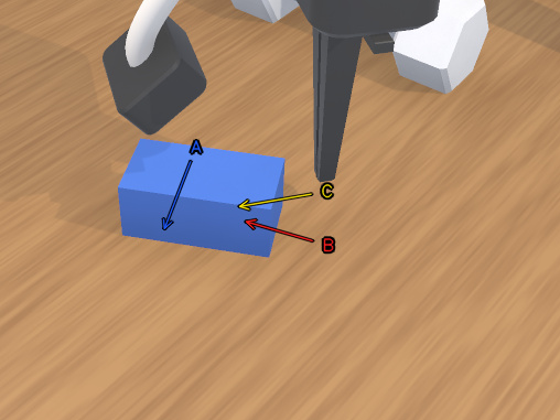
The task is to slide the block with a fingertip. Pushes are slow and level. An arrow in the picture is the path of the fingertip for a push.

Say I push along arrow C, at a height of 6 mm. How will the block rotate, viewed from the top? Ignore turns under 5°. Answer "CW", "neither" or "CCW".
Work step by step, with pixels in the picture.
The push goes from (311, 194) to (239, 206).
In the picture, it goes mostly left.
The center of mass is at (203, 196). Projected to the push's height, it's at (203, 212).
The push's line passes through the center of mass.
Pushing left, through the center of mass, slides it with almost no turn.
Answer: neither
